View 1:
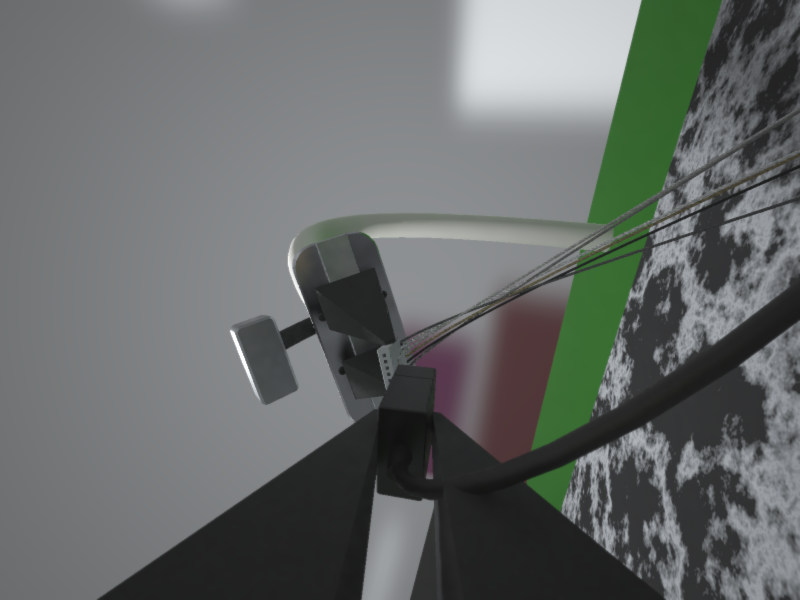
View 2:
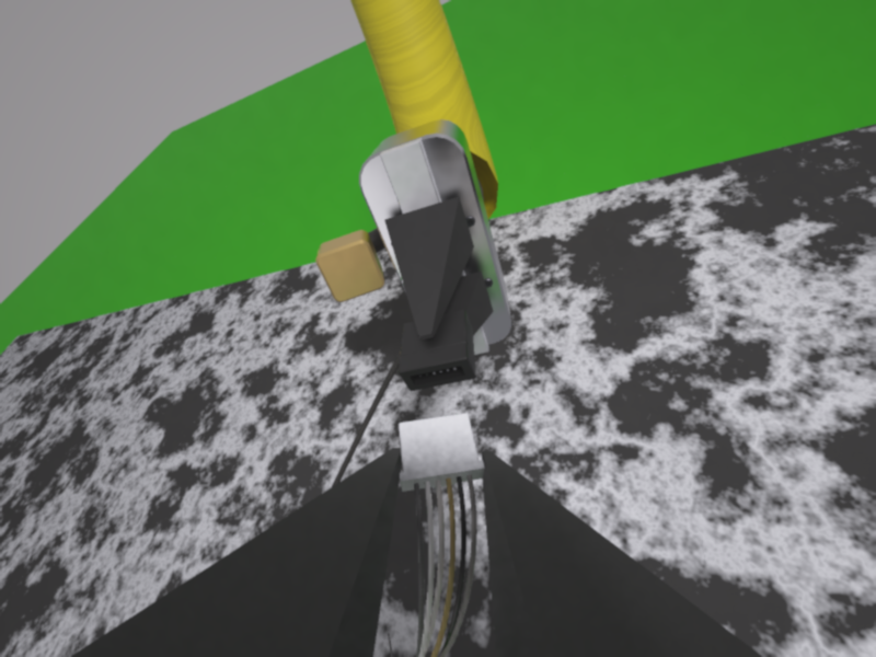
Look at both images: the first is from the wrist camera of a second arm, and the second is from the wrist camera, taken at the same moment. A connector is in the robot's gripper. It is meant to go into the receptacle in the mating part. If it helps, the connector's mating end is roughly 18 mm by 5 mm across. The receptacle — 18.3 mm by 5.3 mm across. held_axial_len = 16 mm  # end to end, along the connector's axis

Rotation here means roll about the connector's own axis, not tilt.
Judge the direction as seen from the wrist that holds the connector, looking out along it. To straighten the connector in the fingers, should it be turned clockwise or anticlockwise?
clockwise
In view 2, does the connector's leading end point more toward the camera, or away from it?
away
